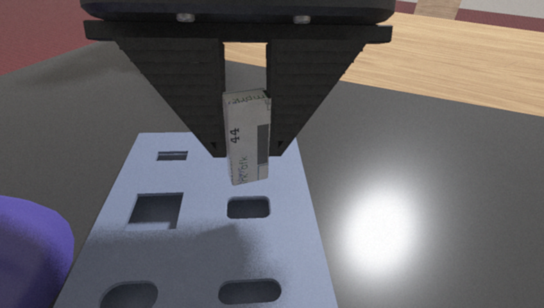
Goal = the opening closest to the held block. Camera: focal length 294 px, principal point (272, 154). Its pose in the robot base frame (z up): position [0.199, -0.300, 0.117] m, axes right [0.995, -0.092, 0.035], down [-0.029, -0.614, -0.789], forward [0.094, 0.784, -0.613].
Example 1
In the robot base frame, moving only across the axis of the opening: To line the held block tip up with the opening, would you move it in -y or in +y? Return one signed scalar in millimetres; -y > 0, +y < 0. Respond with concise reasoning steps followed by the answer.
Move right ≈ -0.3 mm, along [1.00, -0.01, 0.00]
Move away from the camera ≈ 0.0 mm, along [0.01, 1.00, 0.00]
y: -0.3 × -0.01 + 0.0 × 1.0 = 0.0 mm
Answer: 0.0
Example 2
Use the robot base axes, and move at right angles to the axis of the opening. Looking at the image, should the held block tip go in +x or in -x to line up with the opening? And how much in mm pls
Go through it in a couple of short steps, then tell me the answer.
Move right ≈ -0.3 mm, along [1.00, -0.01, 0.00]
Move away from the camera ≈ 0.0 mm, along [0.01, 1.00, 0.00]
x: -0.3 × 1.0 + 0.0 × 0.01 = -0.3 mm
Answer: -x, 0.3 mm
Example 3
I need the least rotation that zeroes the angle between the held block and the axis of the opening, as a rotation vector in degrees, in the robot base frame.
[-1, 0, 0]
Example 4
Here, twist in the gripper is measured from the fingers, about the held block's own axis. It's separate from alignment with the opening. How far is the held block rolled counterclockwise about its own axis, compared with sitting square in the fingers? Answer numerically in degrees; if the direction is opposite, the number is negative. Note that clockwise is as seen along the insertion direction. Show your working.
Across its lower end, its midline runs from (229, 179) to (265, 171)
Square in the fingers, that would run from (229, 176) to (266, 175)
So it's rolled about 15° counterclockwise
Answer: 15
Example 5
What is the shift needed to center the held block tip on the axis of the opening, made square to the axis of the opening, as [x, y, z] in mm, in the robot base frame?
[-0.3, 0.0, 0.0]
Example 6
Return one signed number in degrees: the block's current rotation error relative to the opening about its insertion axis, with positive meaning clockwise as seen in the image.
-15
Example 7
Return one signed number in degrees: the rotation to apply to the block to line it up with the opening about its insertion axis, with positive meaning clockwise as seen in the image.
15
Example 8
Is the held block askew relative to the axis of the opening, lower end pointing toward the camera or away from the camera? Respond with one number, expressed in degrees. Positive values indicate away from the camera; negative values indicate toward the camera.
1
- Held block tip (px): (248, 175)
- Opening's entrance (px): (248, 206)
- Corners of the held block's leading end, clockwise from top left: (227, 172), (262, 165), (268, 178), (232, 186)
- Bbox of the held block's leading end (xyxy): [227, 165, 268, 186]
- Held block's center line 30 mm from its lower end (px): (246, 114)
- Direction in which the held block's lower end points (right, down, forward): [-0.04, 0.78, 0.62]
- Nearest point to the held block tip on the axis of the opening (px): (247, 175)
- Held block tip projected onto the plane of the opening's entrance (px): (248, 206)
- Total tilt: 1°
